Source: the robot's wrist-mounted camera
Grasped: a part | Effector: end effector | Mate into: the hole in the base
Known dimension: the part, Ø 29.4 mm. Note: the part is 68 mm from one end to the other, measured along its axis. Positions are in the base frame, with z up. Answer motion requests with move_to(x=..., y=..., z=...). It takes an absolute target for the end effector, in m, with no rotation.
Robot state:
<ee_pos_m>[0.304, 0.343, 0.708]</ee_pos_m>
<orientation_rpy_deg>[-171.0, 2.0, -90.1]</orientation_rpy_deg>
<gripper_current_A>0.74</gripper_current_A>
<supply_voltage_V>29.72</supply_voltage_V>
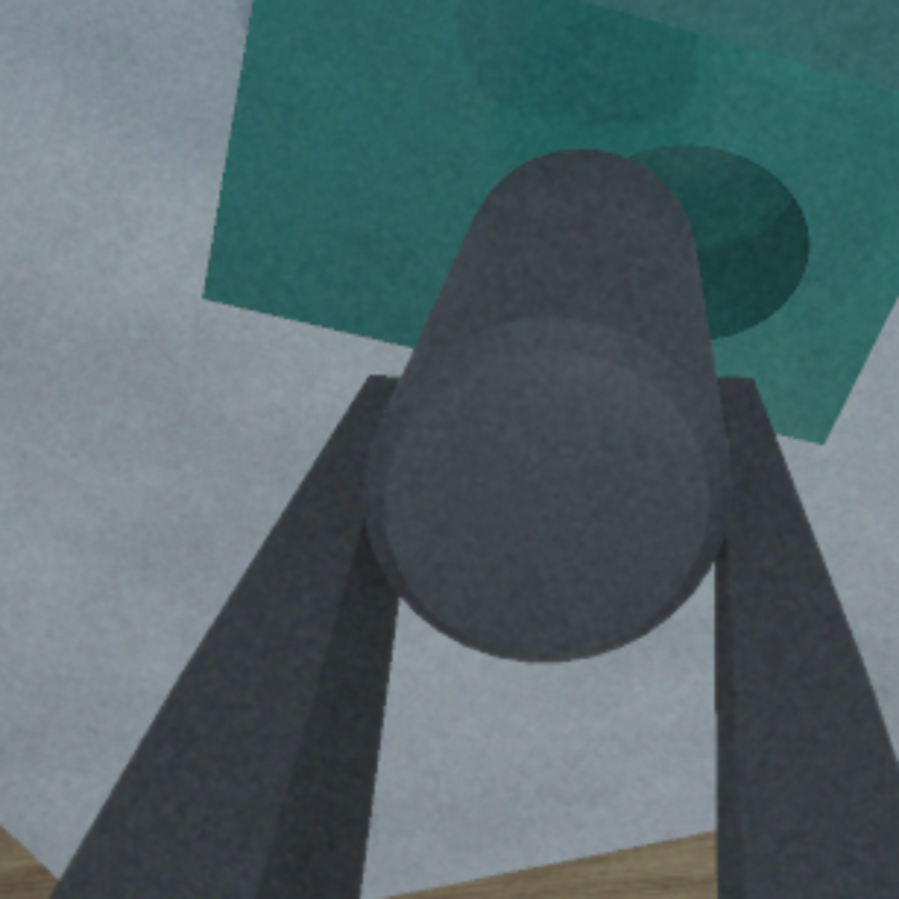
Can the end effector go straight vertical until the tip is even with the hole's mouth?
move_to(x=0.304, y=0.343, z=0.698)
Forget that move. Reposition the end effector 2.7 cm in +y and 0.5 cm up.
move_to(x=0.304, y=0.370, z=0.713)
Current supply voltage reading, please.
29.72 V
